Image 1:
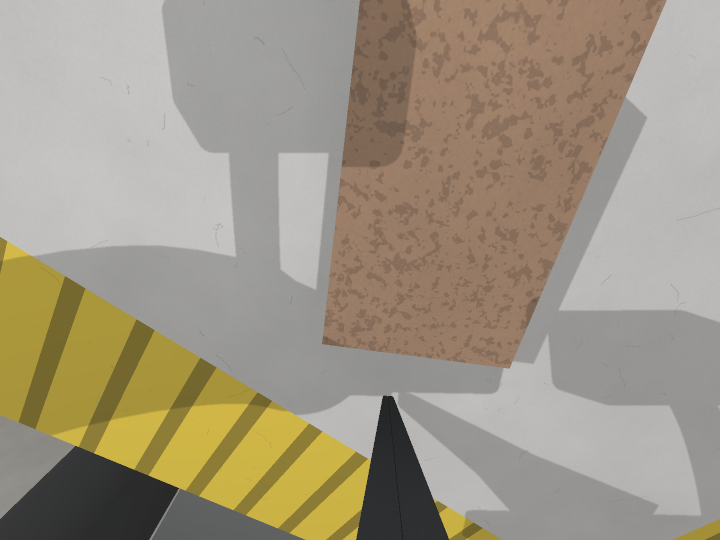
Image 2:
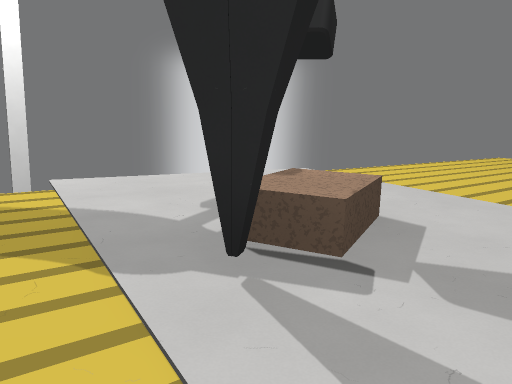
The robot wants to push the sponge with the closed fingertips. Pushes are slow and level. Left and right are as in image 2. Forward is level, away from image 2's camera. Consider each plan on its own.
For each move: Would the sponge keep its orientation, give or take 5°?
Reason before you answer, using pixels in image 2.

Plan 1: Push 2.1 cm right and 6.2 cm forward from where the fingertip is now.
Center of mass: [311, 202]
Path: [236, 253] to [281, 216]
Looking along the push, its line passes 1.3 cm left of the center of mass.
Pushing on the left turns it clockwise.
Answer: No

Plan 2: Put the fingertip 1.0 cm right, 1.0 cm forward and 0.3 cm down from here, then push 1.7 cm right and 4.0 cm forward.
Center of mass: [311, 202]
Path: [262, 253] to [295, 228]
The line of the push goes through the center of mass.
That leaves almost no lever to turn it.
Answer: Yes

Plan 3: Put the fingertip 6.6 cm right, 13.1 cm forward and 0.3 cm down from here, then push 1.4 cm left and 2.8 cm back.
Center of mass: [311, 202]
Path: [339, 198] to [326, 206]
The line of the push goes through the center of mass.
That leaves almost no lever to turn it.
Answer: Yes
